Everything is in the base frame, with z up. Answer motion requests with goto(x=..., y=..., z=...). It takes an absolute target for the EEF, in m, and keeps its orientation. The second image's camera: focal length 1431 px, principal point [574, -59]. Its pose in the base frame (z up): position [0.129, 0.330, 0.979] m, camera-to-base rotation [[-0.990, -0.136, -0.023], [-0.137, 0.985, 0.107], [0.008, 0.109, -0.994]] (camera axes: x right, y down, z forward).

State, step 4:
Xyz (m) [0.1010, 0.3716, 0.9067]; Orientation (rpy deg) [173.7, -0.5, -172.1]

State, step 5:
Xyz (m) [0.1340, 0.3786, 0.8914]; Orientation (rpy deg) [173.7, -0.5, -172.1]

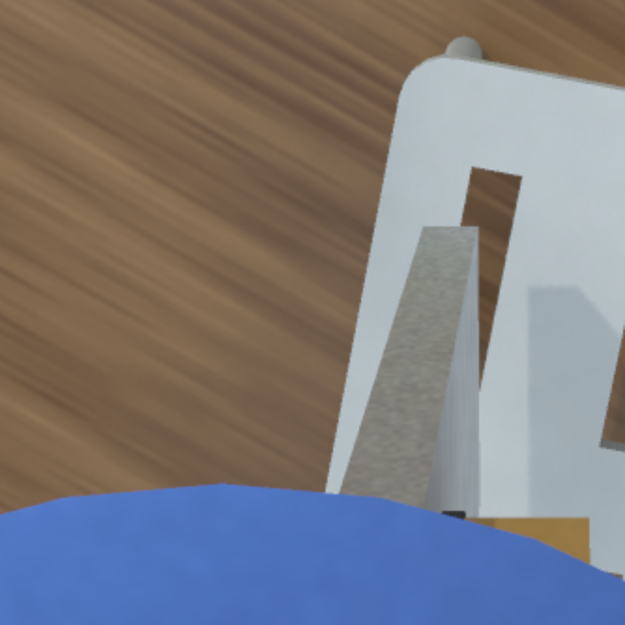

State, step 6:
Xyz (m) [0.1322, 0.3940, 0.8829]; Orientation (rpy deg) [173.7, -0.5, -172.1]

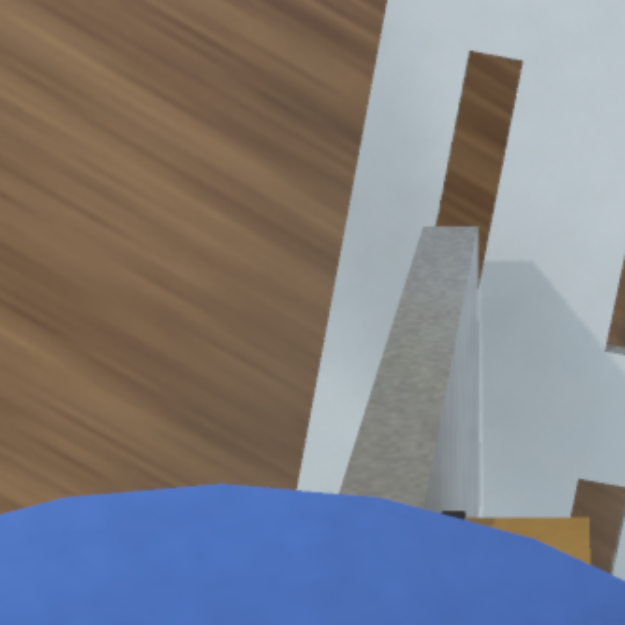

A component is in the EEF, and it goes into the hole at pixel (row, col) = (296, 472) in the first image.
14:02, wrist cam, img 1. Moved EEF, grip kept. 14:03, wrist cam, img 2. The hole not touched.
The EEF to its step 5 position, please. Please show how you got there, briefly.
Now at [0.1322, 0.3940, 0.8829]
Move by [0.0018, -0.0154, 0.0085]
x: 0.1322 + 0.0018 = 0.1340
y: 0.3940 - 0.0154 = 0.3786
z: 0.8829 + 0.0085 = 0.8914
=> goto(x=0.1340, y=0.3786, z=0.8914)

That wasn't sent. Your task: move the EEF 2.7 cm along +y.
goto(x=0.1322, y=0.4210, z=0.8829)
